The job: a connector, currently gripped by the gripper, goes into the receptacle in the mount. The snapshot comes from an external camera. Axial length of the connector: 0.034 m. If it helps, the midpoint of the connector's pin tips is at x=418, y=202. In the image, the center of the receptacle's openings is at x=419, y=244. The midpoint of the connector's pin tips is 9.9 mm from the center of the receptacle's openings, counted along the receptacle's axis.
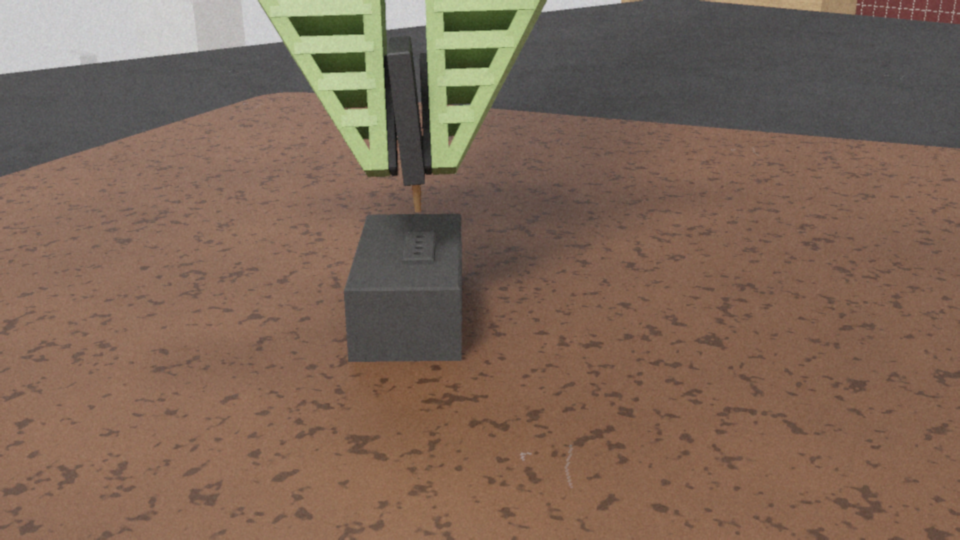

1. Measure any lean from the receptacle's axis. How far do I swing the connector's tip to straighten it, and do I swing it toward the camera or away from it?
4°, toward the camera

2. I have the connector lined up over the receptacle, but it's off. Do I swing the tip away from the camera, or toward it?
Toward the camera.

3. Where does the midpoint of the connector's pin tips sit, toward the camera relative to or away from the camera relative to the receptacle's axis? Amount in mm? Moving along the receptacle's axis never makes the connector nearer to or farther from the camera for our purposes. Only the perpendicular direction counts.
Toward, 0.3 mm

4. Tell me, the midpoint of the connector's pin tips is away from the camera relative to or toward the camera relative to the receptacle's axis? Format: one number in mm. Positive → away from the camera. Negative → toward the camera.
-0.3

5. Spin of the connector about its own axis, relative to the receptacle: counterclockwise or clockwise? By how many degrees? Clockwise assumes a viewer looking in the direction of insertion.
Counterclockwise, 2 deg

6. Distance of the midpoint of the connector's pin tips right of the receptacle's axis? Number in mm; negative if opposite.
0.0

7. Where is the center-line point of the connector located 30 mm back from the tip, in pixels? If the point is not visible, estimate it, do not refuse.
x=401, y=65

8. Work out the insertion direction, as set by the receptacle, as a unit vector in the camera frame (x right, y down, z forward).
[0.01, 0.93, 0.38]

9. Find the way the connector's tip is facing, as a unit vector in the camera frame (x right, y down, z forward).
[0.08, 0.89, 0.44]

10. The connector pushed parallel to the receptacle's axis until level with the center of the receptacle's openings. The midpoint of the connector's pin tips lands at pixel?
x=419, y=244
